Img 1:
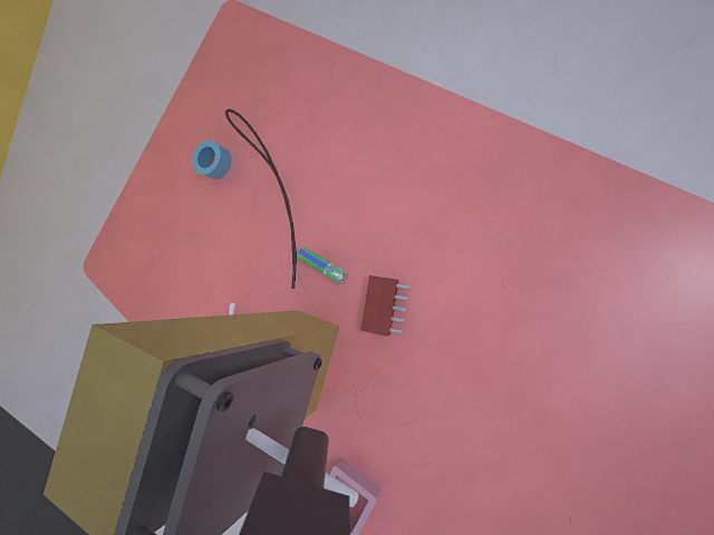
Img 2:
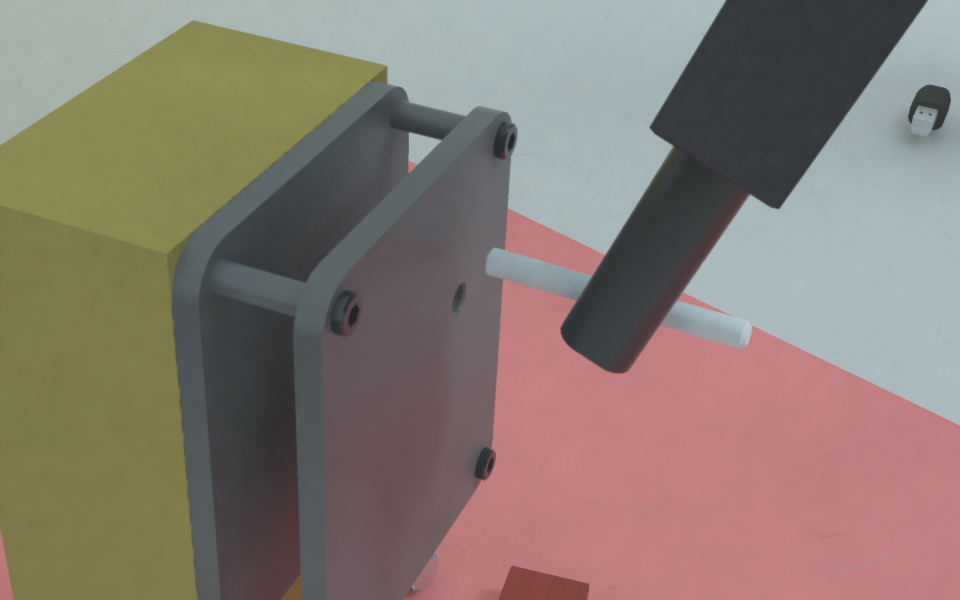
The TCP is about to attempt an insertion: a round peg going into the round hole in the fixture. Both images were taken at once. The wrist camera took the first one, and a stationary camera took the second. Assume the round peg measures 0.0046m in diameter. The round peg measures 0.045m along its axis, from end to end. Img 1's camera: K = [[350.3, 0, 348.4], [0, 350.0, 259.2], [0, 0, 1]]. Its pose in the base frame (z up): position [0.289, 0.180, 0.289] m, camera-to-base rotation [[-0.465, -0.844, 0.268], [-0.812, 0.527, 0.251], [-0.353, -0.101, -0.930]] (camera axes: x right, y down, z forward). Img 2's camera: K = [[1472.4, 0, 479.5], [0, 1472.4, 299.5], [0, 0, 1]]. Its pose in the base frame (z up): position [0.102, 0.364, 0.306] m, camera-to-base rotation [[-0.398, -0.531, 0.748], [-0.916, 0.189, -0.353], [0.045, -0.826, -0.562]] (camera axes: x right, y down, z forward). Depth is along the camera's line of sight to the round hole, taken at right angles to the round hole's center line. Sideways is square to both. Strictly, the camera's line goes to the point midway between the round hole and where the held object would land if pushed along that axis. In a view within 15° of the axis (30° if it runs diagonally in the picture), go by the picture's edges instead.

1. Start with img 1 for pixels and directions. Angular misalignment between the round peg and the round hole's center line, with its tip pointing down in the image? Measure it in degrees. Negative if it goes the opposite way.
-2.6

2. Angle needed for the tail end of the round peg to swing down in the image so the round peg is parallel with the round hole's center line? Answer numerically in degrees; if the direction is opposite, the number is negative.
-2.6

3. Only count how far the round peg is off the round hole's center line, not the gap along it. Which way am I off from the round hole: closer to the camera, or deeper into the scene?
Closer to the camera.
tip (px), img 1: (248, 433)
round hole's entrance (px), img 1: (253, 420)
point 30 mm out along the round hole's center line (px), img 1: (318, 455)
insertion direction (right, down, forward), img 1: [-0.89, -0.26, 0.37]
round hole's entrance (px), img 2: (459, 298)
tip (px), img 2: (487, 260)
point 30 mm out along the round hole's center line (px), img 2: (627, 345)
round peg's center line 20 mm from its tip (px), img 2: (600, 292)
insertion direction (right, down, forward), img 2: [-0.92, -0.26, 0.31]
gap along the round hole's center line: 4.6 mm
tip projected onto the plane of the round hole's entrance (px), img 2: (462, 253)
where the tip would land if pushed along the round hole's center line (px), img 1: (239, 427)

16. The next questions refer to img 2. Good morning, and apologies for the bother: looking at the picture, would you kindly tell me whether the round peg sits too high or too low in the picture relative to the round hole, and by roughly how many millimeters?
Too high, by 7.4 mm

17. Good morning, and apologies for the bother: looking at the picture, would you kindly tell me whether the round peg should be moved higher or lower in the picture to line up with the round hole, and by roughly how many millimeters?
Lower, by 7.4 mm
